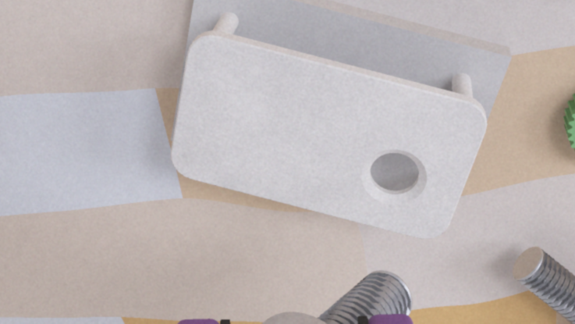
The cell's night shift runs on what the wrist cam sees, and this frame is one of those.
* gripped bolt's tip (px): (387, 296)

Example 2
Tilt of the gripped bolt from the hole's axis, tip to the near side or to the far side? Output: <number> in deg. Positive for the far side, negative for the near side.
+13

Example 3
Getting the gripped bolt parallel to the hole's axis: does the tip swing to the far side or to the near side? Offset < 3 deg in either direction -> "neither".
near side

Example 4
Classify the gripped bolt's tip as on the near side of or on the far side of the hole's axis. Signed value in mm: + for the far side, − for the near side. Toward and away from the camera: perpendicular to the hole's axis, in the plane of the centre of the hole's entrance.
+0.2
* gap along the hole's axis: 44.6 mm
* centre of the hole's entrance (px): (394, 177)
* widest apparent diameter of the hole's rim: 50 px
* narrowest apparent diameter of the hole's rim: 41 px
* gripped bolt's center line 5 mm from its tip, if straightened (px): (386, 312)

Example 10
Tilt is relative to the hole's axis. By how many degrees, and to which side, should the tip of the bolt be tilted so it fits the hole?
23° to the left

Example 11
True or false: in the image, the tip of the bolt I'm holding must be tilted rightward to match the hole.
False
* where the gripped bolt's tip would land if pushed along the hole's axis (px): (394, 178)
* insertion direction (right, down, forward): [0.12, -0.47, 0.87]
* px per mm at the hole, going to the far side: 3.4
